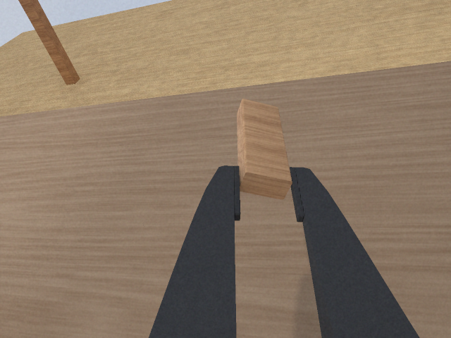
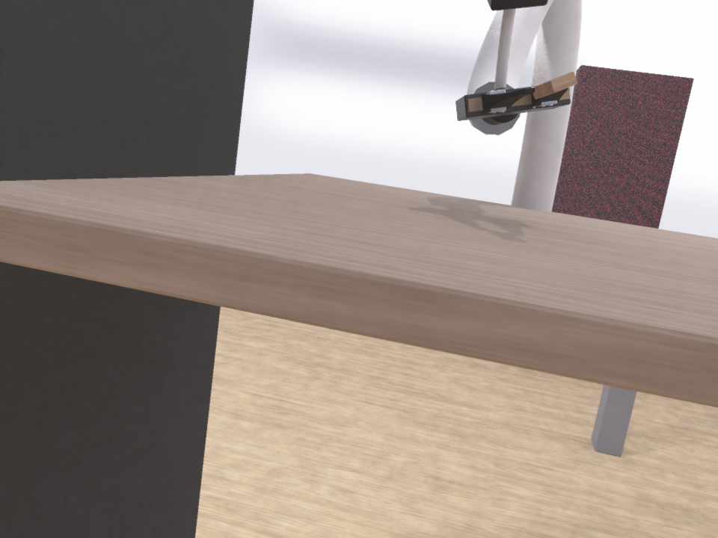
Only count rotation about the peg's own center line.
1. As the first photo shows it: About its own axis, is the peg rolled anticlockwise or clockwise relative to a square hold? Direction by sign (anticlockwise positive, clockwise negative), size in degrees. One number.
-14
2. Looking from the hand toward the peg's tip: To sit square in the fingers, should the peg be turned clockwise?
no
